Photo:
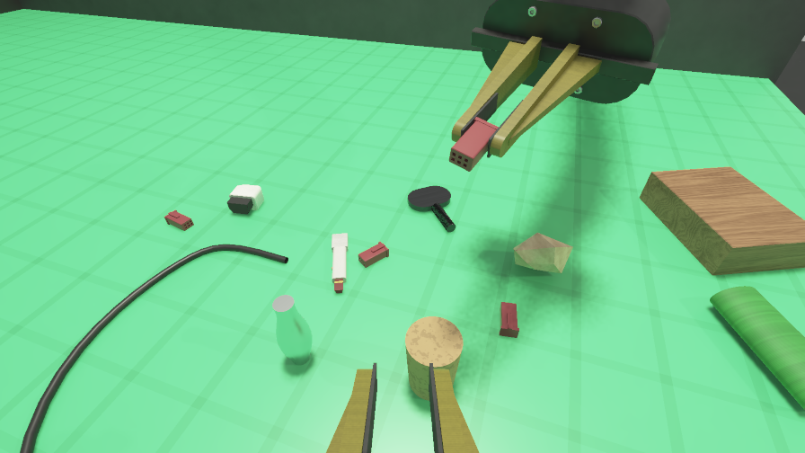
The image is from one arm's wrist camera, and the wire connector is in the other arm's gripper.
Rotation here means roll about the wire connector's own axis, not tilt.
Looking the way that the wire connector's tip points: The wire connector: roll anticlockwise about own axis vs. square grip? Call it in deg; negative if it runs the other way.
9

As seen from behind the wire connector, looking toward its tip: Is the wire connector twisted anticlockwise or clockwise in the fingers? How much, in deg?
9° anticlockwise

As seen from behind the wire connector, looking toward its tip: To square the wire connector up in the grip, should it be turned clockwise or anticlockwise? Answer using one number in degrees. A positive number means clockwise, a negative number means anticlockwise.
9
